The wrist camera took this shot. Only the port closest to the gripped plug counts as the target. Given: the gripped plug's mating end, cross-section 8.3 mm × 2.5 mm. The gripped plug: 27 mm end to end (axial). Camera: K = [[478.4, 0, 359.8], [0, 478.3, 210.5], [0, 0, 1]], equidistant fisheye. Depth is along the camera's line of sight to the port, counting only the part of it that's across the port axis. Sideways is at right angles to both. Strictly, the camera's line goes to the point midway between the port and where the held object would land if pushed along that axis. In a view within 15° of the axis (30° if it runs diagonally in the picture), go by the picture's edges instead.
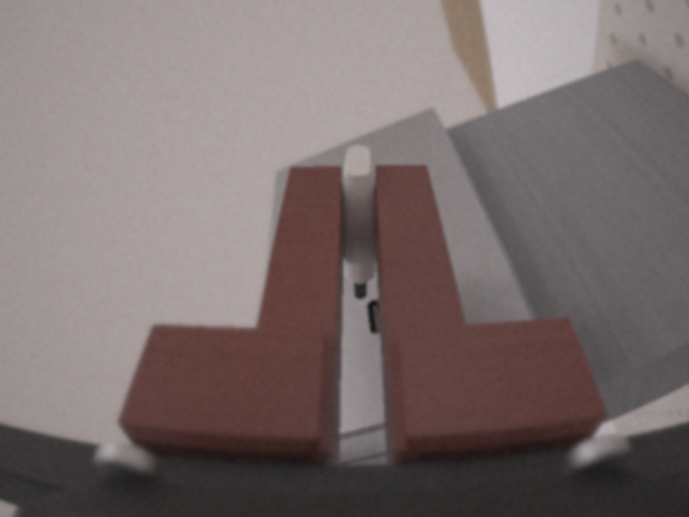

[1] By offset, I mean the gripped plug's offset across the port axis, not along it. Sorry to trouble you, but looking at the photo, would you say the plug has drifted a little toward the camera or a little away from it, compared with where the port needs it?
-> away
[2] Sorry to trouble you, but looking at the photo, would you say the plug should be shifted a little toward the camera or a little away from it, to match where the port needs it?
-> toward
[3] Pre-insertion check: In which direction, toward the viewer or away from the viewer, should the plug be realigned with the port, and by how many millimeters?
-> Toward the viewer, 4.1 mm
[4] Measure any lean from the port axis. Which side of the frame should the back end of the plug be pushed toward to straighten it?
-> Left
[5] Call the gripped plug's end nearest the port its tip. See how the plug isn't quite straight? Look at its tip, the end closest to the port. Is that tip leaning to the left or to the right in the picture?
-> Left
